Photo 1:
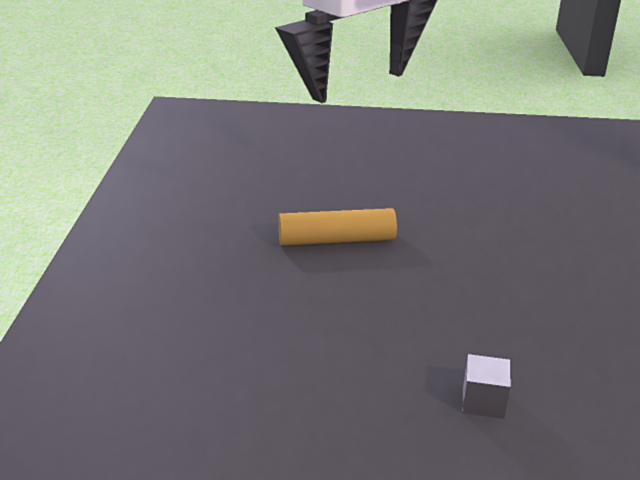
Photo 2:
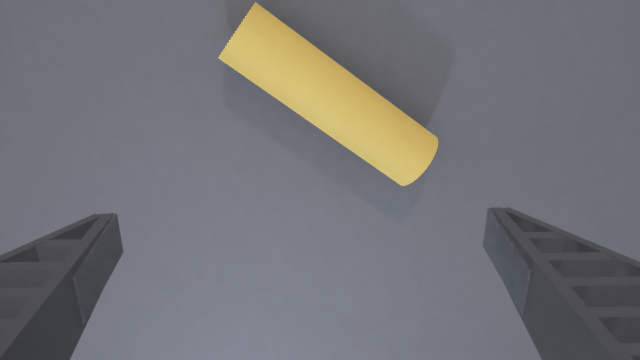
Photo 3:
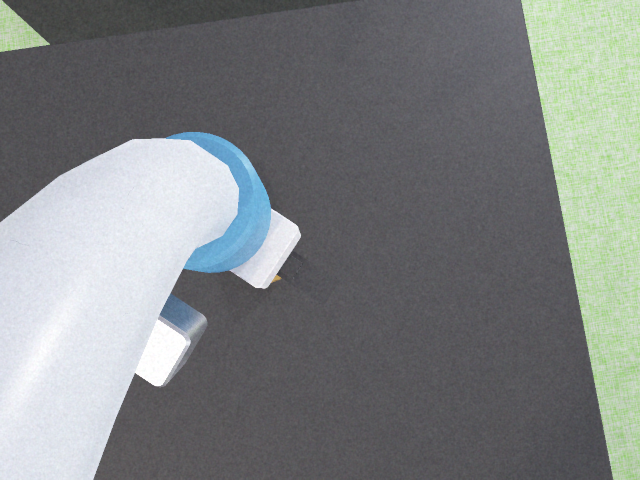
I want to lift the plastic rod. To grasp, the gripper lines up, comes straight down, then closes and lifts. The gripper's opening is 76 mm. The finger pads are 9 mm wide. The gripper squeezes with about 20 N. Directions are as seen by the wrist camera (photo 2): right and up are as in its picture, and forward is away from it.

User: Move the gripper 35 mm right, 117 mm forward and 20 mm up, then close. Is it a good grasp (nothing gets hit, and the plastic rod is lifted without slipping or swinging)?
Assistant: No.

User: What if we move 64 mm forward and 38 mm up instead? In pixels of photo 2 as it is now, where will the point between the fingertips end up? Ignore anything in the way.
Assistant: [309, 94]

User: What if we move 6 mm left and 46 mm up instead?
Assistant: [273, 8]

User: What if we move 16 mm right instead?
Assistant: [380, 230]
